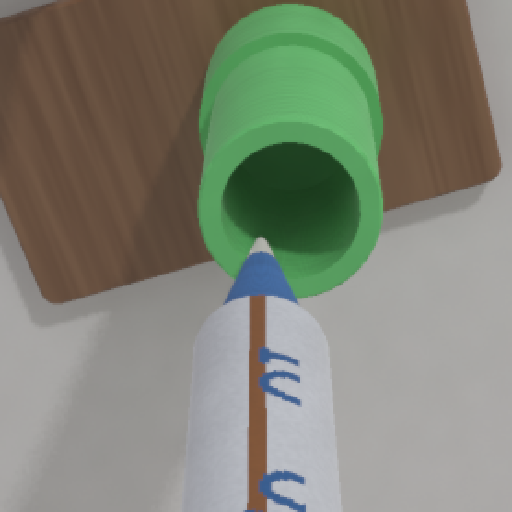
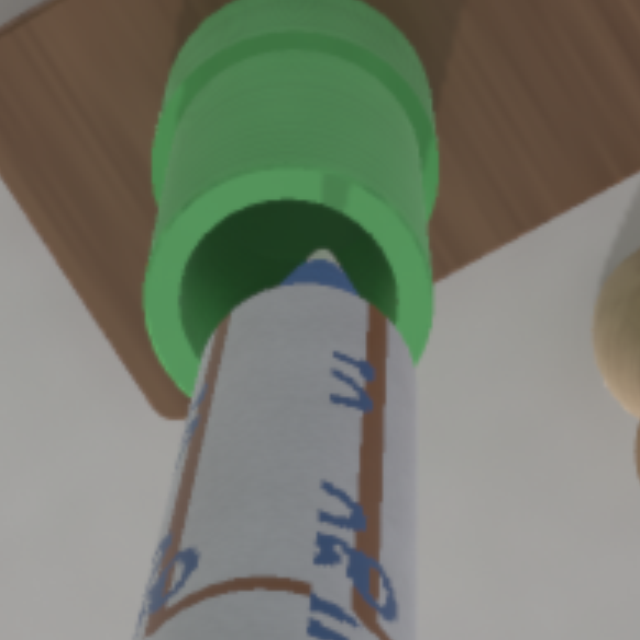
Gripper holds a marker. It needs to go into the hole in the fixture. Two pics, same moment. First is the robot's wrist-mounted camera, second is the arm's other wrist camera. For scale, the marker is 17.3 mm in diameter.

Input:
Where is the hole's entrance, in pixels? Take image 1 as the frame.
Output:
(290, 212)
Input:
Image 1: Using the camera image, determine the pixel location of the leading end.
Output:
(261, 243)
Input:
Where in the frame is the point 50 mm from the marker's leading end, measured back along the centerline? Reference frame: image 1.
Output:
(261, 418)
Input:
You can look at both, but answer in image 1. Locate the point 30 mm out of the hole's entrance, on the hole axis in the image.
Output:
(290, 293)
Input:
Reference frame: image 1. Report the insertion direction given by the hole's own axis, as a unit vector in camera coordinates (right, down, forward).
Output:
[-0.01, -0.56, 0.83]
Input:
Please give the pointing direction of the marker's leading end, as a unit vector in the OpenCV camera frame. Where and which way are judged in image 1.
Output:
[-0.03, -0.60, 0.80]
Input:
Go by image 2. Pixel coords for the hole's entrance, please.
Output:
(288, 302)
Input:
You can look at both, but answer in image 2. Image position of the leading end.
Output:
(322, 258)
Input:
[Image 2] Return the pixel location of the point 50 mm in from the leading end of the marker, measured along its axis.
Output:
(298, 458)
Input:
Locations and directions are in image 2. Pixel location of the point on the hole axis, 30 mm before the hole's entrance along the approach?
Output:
(281, 432)
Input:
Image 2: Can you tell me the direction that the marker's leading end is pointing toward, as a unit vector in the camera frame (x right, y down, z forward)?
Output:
[0.09, -0.23, 0.97]
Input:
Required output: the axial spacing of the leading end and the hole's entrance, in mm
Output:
1.6 mm
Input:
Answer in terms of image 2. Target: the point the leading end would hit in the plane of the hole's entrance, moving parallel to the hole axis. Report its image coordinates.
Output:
(322, 252)
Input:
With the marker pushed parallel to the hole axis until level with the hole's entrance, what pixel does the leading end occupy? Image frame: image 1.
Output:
(261, 239)
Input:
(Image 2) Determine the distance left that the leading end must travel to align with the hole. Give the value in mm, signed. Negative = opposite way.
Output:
+3.1
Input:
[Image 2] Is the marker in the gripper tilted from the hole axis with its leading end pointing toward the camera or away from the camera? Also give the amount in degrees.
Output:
Away, 3 degrees
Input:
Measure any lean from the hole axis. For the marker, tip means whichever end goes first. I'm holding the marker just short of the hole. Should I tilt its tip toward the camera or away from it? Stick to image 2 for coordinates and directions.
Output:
Toward the camera.
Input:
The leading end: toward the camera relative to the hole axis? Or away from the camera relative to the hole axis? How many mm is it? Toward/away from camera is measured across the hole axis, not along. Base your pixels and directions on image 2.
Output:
Toward, 5.1 mm
